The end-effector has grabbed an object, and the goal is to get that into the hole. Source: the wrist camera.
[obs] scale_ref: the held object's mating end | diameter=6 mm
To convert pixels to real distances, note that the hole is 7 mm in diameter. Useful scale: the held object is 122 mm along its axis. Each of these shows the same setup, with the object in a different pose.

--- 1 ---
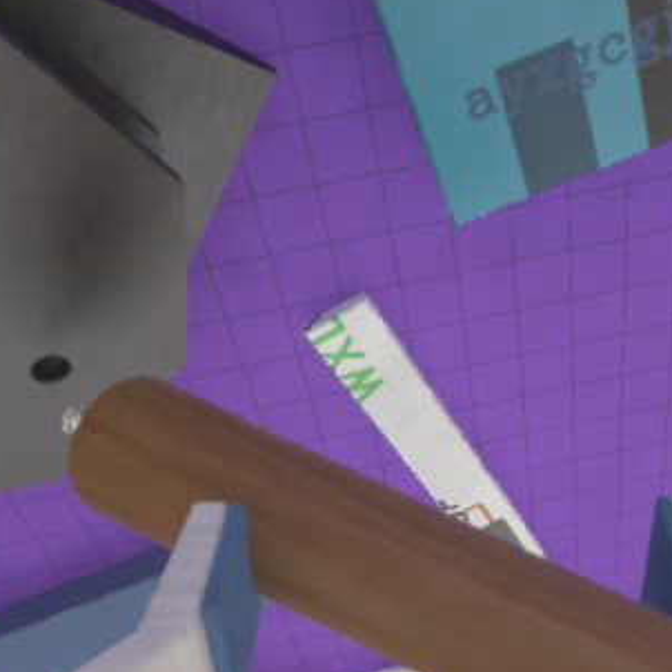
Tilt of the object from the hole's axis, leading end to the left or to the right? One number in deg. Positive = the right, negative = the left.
-29
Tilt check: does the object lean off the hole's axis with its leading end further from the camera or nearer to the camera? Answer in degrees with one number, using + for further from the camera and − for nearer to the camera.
+16
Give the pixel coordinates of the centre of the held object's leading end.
[75, 419]

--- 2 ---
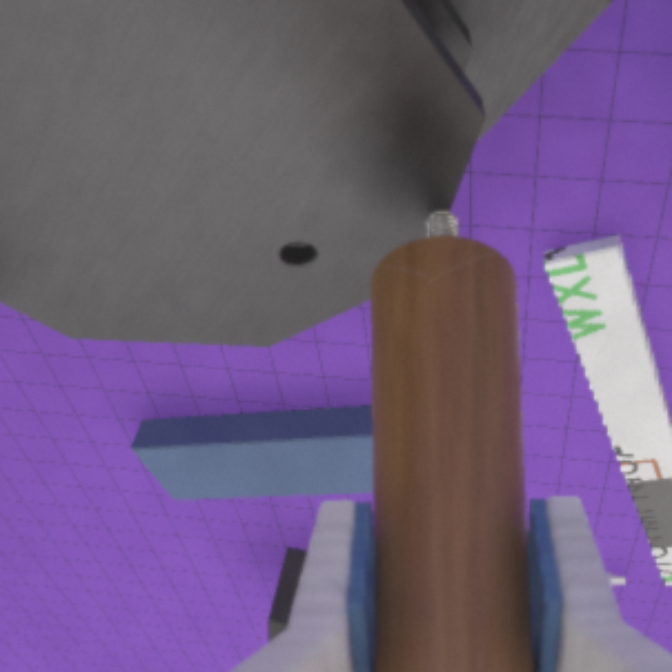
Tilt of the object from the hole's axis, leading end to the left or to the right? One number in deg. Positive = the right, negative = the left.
+6
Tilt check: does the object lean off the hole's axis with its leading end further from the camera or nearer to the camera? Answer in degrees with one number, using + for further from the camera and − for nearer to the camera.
+4
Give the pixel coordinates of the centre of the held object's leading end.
[442, 221]

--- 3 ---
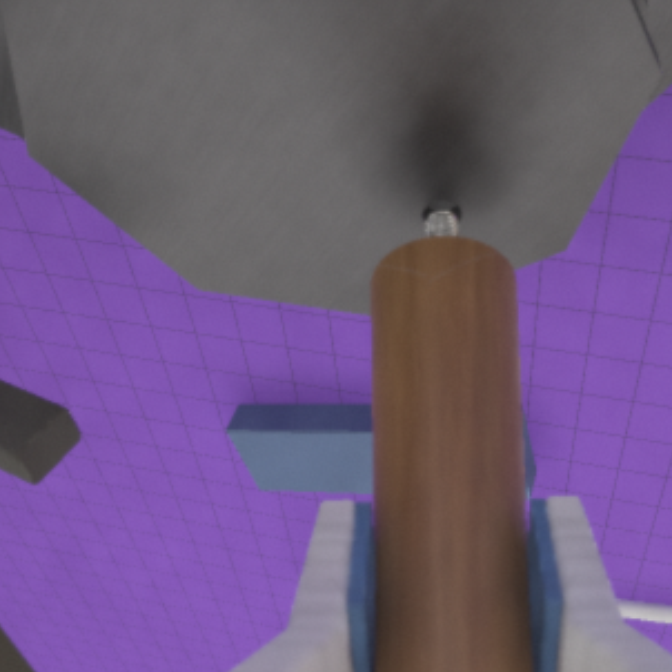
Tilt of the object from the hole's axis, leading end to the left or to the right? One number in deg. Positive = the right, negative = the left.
0
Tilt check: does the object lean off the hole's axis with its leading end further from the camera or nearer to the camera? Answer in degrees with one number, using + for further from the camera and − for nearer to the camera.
0
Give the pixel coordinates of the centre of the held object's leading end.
[442, 221]

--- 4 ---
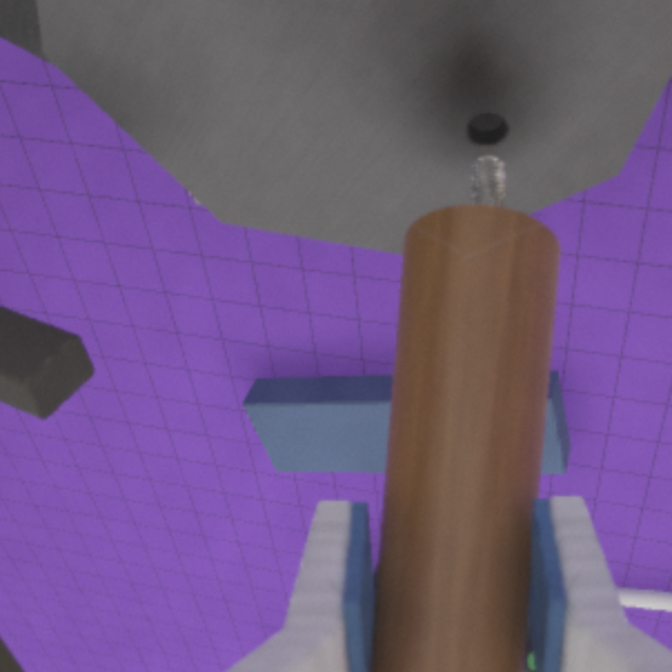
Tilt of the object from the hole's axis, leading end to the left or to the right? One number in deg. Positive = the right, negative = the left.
+8
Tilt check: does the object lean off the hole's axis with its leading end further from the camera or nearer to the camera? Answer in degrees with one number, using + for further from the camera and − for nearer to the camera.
-15
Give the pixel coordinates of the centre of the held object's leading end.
[489, 166]

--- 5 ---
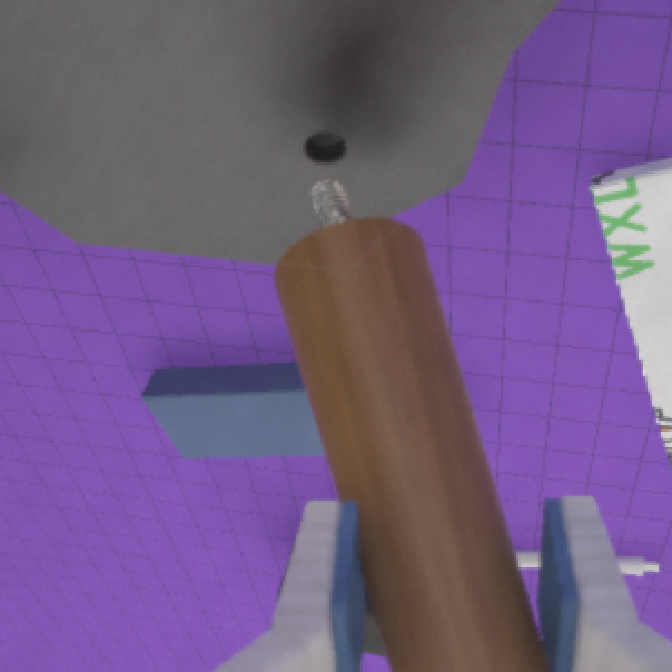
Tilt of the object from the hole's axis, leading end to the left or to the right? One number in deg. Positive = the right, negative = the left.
-13
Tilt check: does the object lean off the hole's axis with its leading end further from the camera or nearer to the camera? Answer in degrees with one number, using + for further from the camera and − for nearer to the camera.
-7
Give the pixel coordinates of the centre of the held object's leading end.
[327, 189]

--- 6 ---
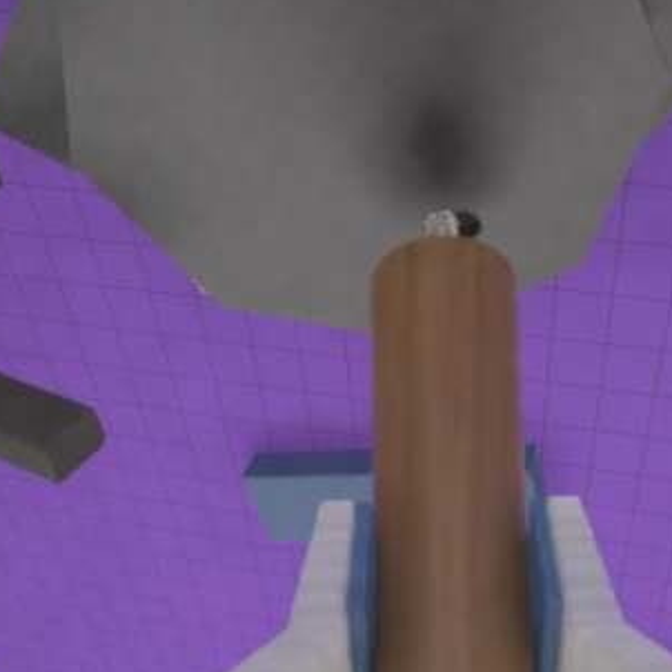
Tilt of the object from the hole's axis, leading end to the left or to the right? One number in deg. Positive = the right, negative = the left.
+1
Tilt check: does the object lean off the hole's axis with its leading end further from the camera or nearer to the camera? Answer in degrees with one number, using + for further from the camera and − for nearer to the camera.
-8
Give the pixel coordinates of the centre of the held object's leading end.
[442, 221]

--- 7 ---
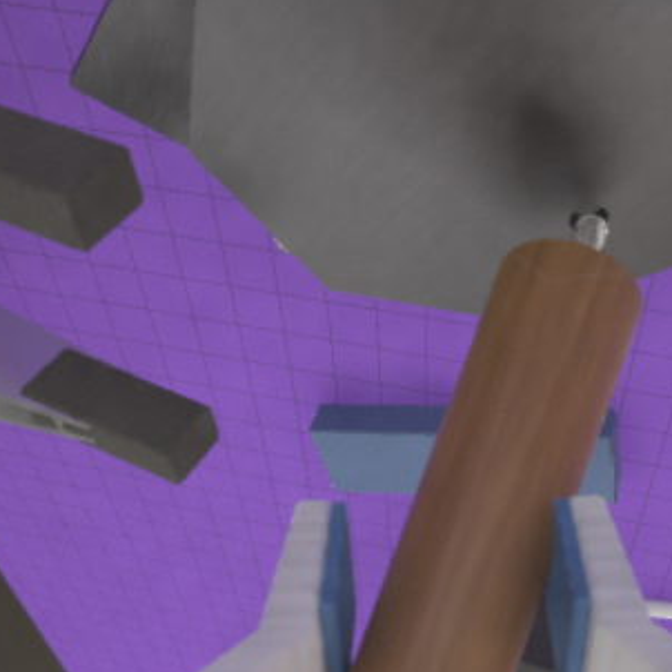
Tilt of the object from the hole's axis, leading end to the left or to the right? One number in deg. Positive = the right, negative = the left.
+20
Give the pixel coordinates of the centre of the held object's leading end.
[592, 225]

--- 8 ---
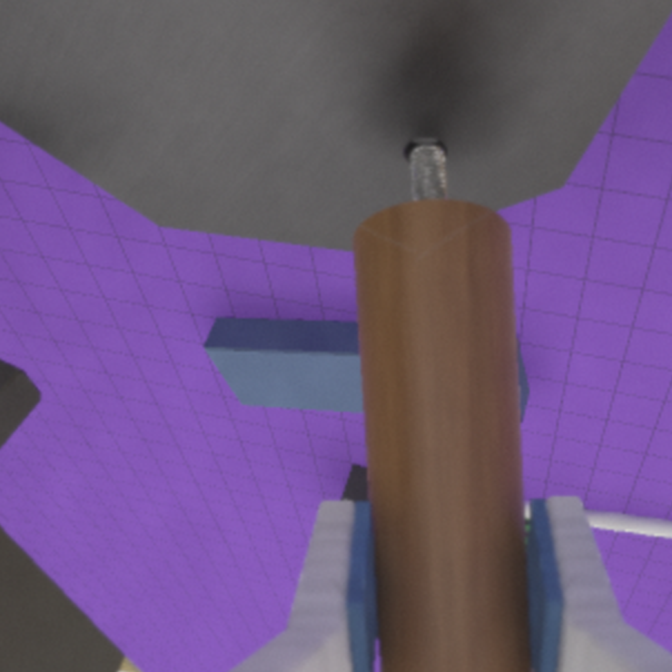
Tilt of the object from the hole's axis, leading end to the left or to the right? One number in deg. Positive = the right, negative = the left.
-2
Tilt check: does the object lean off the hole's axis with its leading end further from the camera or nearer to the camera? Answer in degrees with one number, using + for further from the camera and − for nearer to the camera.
-5
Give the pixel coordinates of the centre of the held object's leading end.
[427, 154]
